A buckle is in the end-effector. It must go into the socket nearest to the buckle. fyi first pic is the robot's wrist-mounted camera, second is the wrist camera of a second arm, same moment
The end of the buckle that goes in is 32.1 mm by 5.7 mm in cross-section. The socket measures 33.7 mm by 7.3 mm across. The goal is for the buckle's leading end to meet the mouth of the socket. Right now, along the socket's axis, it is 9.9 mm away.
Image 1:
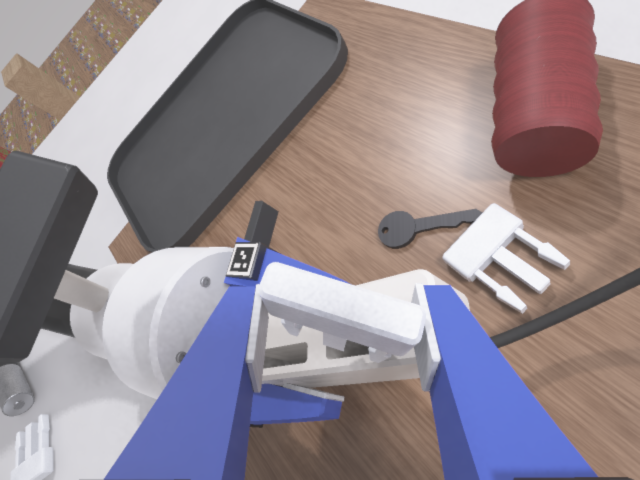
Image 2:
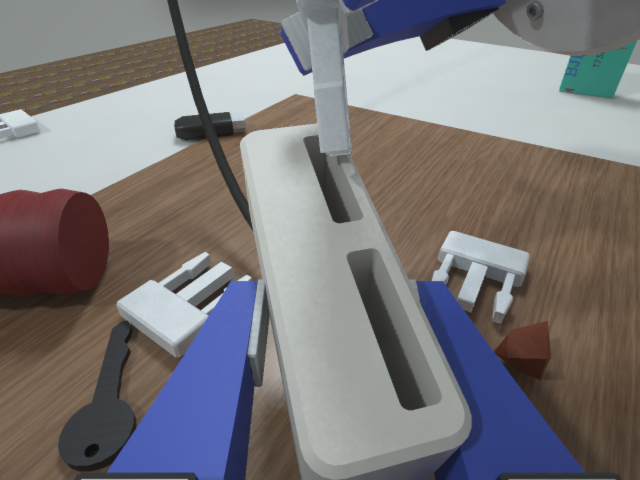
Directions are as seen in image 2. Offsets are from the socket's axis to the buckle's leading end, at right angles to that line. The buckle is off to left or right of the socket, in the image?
Right
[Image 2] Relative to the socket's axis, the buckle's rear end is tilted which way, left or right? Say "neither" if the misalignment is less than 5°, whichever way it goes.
Left
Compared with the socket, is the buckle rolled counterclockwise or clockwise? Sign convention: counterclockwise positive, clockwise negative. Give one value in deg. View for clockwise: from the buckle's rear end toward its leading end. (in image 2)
-17
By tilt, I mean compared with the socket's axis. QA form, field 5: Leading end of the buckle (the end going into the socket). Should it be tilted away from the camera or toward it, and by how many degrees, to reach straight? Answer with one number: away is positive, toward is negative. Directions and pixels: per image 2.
39°
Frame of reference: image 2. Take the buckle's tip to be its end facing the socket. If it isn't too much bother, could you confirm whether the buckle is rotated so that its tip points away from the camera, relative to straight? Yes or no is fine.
No
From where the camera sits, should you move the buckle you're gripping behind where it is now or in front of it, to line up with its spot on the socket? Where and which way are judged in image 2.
Behind
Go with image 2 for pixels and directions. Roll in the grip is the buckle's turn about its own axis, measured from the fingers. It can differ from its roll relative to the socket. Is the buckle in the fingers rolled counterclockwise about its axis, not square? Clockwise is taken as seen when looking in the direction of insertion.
No
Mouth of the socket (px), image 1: (367, 342)
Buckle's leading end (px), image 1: (335, 339)
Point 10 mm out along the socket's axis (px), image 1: (348, 336)
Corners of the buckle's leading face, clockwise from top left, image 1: (294, 316), (384, 344), (379, 363), (288, 333)
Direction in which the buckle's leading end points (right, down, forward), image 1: [0.01, 0.41, 0.91]
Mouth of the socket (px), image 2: (330, 174)
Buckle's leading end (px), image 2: (338, 153)
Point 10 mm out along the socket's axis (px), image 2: (332, 140)
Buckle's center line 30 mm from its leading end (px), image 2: (325, 10)
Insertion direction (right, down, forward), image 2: [-0.02, 0.66, 0.75]
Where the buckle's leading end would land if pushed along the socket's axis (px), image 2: (336, 186)
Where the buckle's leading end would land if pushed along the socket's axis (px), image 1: (355, 345)
